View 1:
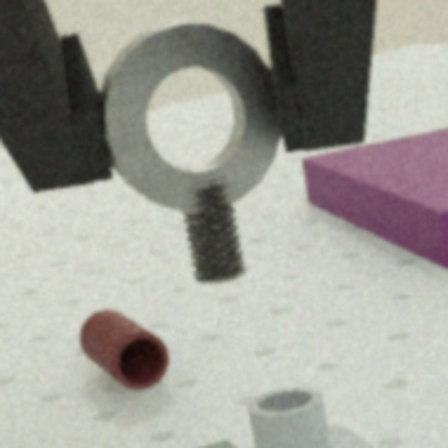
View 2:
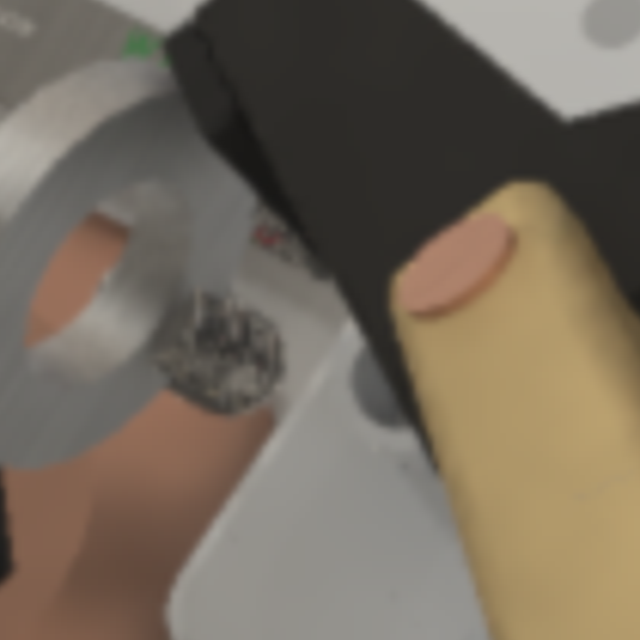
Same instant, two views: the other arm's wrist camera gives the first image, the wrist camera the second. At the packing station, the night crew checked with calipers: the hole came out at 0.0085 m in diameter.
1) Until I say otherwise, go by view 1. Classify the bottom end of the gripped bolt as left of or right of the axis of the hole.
left

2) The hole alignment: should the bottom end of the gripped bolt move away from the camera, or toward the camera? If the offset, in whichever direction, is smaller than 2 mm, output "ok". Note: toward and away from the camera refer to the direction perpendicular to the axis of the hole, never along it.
ok

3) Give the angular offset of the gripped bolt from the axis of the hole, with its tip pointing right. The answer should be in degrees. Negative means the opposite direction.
0

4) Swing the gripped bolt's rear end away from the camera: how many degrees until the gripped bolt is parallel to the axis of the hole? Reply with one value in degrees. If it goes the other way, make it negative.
0

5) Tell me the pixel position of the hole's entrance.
(285,401)

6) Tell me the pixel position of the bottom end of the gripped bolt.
(220,277)

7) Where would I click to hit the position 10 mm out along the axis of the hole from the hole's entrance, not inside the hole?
(274,339)

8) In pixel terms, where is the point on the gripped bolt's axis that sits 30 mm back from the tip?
(182,66)

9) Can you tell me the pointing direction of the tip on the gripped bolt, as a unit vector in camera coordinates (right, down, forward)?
[0.13, 0.91, 0.40]

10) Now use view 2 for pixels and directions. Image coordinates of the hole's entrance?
(404,375)

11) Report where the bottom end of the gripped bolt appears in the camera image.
(235,363)

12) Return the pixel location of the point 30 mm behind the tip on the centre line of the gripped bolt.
(27,233)

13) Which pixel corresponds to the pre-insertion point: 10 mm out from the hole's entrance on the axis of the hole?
(358,341)

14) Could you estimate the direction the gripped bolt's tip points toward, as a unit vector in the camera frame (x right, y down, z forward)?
[0.54, 0.27, 0.80]

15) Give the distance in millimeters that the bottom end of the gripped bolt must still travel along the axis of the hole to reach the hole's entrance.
20.8 mm

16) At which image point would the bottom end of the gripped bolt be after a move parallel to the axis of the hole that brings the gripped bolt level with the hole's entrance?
(343,430)

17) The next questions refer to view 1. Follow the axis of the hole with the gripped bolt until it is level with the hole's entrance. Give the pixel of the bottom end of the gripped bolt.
(244,408)

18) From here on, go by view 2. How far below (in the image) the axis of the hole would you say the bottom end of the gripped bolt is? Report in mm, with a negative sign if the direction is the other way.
3.6

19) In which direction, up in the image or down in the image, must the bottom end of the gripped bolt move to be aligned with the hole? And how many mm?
up, 3.6 mm
